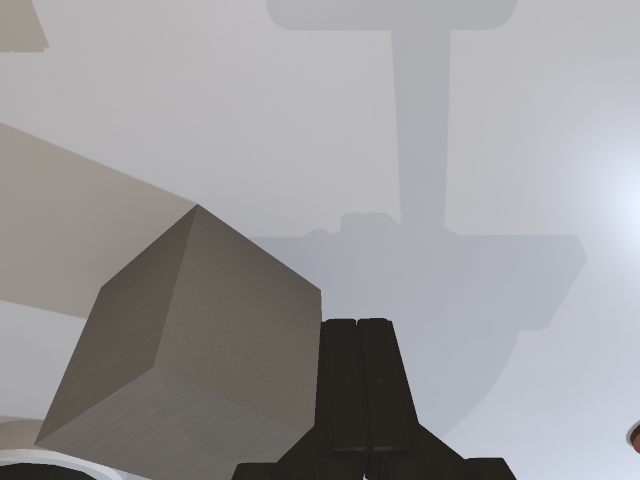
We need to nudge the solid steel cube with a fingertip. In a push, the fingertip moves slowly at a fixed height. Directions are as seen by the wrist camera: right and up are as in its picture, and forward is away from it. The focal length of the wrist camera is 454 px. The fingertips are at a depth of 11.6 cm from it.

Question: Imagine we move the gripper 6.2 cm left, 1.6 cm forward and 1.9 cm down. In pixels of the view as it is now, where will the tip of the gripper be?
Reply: [139, 391]

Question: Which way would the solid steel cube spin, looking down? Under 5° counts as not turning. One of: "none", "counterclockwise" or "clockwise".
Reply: counterclockwise

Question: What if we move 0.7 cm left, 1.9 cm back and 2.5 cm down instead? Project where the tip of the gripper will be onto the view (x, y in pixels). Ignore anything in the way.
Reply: [327, 475]

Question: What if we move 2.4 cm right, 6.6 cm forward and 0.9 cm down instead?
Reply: [400, 324]

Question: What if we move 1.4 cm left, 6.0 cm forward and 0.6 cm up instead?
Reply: [308, 289]

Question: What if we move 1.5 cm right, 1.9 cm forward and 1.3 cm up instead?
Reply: [399, 278]
